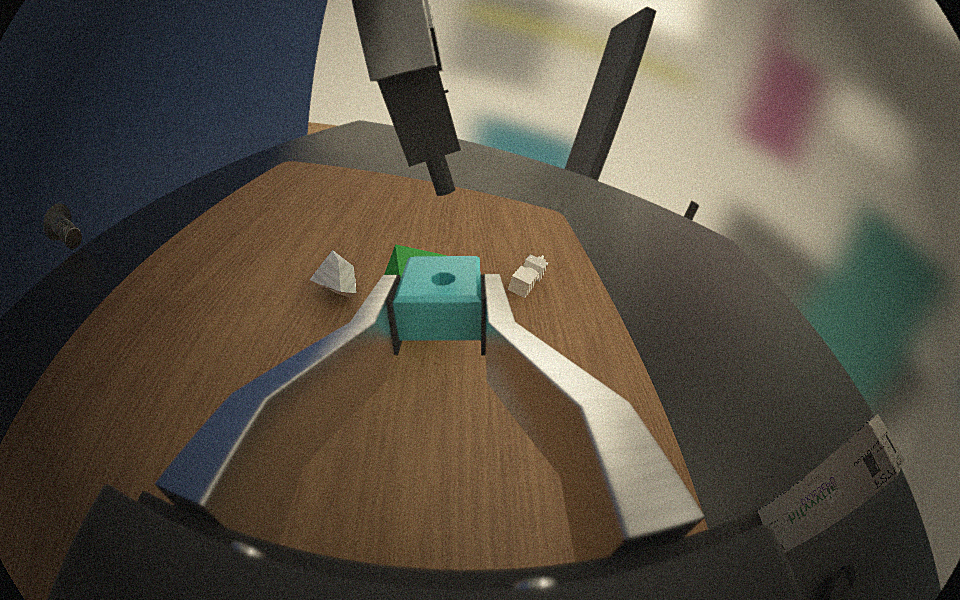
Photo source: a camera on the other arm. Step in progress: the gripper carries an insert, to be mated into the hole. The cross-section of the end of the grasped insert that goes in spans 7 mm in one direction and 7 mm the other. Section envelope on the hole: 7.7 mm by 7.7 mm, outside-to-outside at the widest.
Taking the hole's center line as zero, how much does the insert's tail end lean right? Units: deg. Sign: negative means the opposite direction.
-15
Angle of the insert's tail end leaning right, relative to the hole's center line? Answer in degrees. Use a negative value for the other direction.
-15
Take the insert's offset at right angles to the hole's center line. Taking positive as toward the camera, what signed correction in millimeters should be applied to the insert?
+28 mm
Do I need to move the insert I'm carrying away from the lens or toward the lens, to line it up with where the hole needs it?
I need to move it toward the lens.
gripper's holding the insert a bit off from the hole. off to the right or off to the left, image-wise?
to the right
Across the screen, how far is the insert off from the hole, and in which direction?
2 mm to the right
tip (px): (446, 192)
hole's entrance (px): (443, 278)
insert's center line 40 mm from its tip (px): (411, 87)
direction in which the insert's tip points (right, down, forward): [0.26, 0.79, 0.55]
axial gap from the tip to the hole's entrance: 20 mm
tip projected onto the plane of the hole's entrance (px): (448, 241)
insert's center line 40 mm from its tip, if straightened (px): (443, 81)
